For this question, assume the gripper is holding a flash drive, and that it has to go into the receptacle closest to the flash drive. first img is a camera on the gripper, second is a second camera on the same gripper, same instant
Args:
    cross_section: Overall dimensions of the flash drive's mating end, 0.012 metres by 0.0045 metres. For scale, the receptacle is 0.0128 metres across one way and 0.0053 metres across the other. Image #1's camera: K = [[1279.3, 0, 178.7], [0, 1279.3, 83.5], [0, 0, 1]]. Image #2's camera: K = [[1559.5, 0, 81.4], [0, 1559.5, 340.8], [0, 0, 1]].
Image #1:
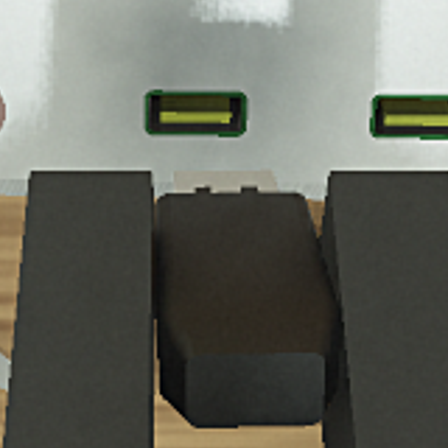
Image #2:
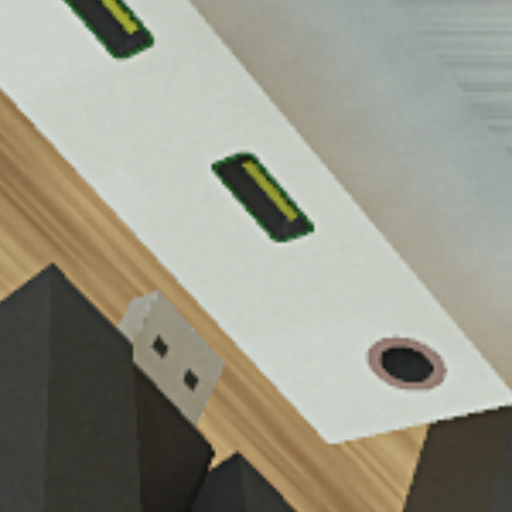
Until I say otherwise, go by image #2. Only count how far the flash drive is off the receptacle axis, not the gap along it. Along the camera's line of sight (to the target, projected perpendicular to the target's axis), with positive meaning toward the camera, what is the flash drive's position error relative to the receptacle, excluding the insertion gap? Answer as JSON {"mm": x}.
{"mm": 1}
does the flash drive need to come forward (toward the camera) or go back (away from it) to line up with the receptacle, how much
back, 1 mm
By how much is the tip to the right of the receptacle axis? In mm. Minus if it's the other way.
-3
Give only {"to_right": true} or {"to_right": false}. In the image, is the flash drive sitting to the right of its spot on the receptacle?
{"to_right": false}
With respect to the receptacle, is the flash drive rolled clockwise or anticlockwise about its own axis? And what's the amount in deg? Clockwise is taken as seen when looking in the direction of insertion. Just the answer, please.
1° anticlockwise
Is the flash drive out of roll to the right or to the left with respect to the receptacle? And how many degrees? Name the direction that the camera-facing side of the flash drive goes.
1° left
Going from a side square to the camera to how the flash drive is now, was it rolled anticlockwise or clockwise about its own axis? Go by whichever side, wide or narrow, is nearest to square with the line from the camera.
Clockwise
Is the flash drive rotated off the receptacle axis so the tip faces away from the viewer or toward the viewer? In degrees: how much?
1° away
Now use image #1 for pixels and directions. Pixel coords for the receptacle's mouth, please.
[195, 113]
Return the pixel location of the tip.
[222, 187]
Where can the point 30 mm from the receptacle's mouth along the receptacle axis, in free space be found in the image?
[198, 208]
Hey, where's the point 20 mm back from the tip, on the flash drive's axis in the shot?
[235, 267]
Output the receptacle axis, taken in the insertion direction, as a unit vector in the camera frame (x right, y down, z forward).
[0.00, -0.34, 0.94]
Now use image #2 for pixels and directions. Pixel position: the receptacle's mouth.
[263, 198]
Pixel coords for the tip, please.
[179, 331]
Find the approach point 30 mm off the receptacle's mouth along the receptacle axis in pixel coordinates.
[181, 384]
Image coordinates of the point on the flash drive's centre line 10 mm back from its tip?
[146, 397]
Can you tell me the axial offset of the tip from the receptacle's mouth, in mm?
25
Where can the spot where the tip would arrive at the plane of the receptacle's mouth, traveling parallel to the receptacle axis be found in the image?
[246, 181]
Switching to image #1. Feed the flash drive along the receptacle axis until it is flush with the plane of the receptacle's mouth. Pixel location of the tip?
[217, 112]
